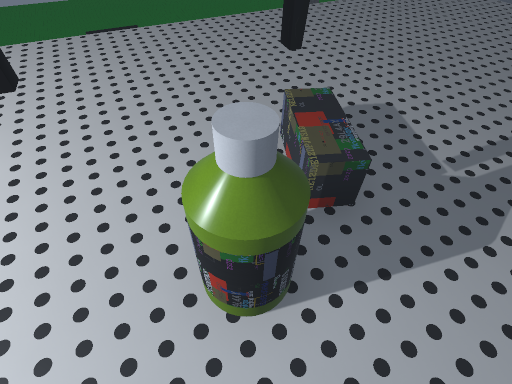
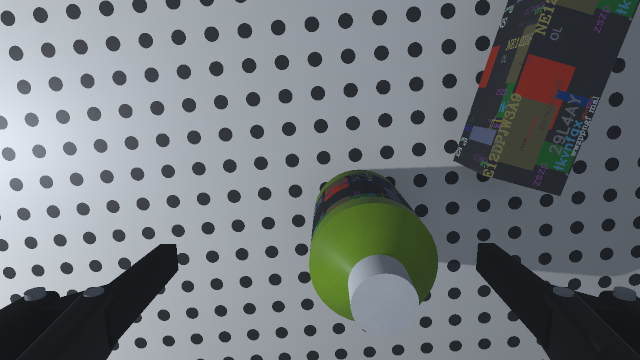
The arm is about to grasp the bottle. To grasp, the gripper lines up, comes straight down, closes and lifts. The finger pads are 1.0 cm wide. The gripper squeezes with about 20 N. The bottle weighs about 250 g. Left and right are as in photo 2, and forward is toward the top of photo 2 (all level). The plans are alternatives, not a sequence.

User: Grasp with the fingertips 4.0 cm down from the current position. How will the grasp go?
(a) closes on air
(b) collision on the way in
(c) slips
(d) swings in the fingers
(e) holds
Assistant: a

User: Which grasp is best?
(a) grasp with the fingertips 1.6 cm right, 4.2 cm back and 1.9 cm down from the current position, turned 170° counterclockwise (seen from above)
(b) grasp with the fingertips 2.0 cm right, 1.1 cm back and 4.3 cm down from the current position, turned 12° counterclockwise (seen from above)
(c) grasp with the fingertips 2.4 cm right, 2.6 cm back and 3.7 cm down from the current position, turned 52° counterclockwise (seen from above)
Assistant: (c)

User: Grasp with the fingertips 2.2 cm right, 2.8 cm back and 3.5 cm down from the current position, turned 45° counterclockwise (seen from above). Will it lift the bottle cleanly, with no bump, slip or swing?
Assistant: Yes

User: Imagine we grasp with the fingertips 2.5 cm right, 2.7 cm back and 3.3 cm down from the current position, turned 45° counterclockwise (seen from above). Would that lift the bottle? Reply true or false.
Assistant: true

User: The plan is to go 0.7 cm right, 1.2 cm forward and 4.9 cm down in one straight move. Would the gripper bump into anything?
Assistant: No.

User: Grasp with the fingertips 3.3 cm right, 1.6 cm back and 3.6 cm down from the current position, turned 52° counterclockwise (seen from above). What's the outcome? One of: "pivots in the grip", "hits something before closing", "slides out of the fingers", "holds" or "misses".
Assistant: holds
